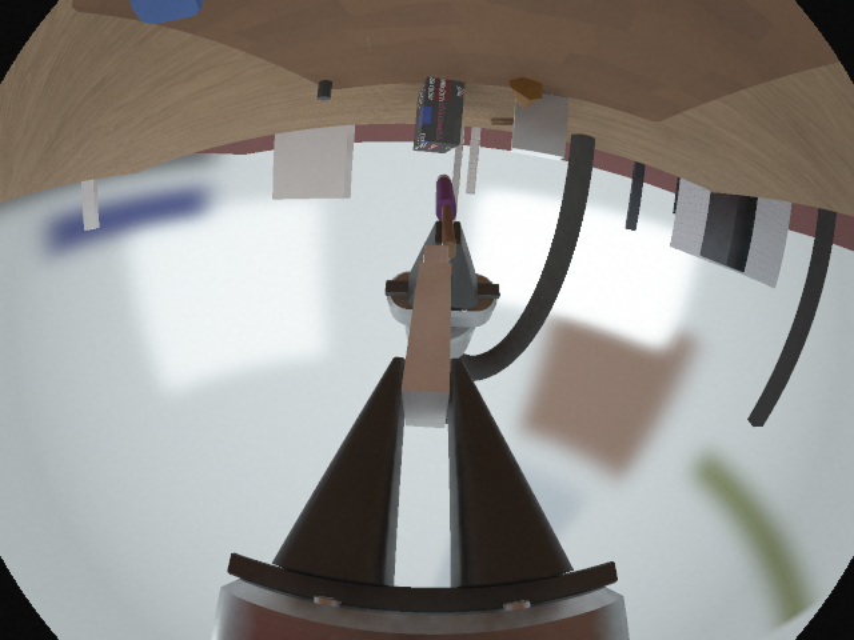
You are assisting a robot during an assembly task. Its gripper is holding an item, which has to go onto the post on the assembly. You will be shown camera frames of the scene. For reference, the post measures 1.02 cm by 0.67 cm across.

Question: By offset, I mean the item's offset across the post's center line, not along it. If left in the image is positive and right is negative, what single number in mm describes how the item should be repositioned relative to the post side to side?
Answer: -6.8 mm
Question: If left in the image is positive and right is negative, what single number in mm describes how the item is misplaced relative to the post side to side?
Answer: +6.8 mm
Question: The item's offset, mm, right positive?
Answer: -6.8 mm
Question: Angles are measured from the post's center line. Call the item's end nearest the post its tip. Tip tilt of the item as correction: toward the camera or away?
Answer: As correction, the tip should be tilted 5.5° away from the camera.
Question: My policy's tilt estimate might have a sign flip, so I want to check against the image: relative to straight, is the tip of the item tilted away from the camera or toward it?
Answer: The tip is tilted toward the camera.
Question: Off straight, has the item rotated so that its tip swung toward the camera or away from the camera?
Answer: Toward the camera
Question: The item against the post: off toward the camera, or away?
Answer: away
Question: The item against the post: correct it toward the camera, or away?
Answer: toward the camera
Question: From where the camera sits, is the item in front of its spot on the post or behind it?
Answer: behind
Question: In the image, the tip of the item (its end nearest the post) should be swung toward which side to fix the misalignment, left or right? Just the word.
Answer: left
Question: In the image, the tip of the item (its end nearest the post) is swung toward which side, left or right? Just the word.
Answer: right
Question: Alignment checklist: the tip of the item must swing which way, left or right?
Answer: left
